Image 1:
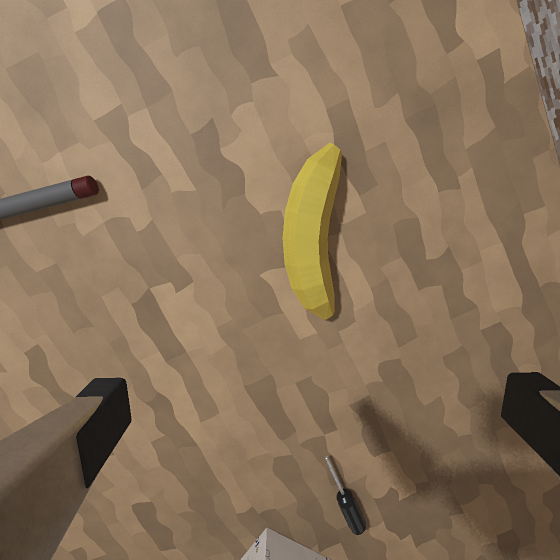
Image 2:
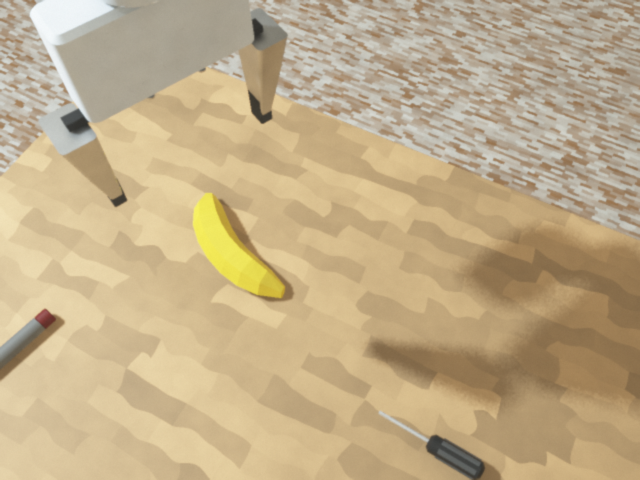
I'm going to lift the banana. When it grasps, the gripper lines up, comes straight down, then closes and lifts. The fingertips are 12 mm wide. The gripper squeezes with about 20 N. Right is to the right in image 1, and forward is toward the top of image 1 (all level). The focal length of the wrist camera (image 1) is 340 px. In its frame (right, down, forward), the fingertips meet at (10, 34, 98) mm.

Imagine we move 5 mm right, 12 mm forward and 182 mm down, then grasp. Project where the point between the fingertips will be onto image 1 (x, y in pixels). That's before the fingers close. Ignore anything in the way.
(298, 250)

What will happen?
It's held firmly, and lifts cleanly.
